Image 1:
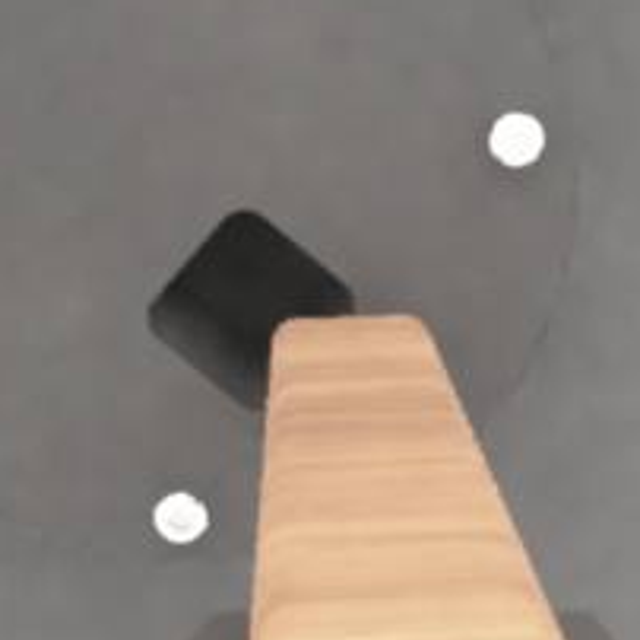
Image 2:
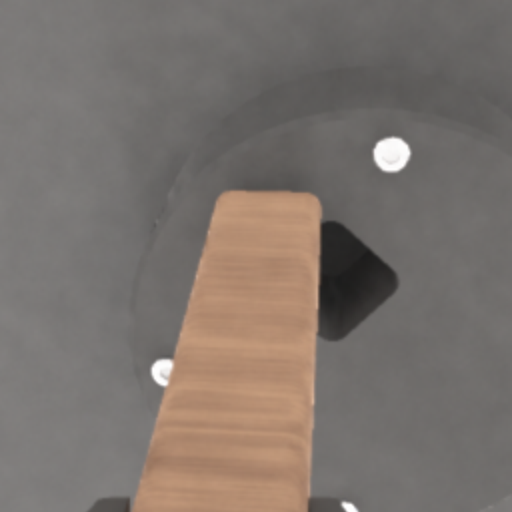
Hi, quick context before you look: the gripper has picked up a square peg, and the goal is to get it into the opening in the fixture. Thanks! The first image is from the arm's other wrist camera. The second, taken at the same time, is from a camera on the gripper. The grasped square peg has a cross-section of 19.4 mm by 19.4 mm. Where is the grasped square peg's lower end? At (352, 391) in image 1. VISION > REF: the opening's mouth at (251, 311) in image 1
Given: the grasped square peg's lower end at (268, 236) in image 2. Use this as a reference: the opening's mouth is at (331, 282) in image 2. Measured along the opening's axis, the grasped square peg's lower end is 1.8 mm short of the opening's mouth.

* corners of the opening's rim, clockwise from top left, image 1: (241, 197), (367, 302), (261, 422), (134, 321)
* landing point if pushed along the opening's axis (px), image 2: (269, 232)

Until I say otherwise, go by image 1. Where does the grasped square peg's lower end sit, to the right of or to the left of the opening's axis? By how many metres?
right, 0.012 m

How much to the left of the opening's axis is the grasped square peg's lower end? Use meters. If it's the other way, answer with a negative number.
-0.012
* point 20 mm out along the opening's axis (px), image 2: (331, 331)
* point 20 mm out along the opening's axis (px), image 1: (245, 360)
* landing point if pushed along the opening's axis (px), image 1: (351, 387)
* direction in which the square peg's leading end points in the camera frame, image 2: [0.10, -0.49, 0.87]
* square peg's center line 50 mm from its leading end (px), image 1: (372, 522)
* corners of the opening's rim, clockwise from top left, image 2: (257, 283), (330, 213), (407, 281), (332, 348)

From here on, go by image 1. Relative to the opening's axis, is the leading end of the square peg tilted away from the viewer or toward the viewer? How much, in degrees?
away, 5°

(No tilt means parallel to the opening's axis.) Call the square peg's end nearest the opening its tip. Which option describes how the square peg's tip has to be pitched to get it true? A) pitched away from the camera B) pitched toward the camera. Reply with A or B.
B
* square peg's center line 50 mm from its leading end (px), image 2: (245, 395)

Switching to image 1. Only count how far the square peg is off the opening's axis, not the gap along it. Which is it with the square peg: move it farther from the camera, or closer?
Move it closer to the camera, 10 mm.

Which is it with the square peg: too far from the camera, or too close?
Too far from the camera, 10 mm.
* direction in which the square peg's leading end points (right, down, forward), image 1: [-0.08, -0.15, 0.99]
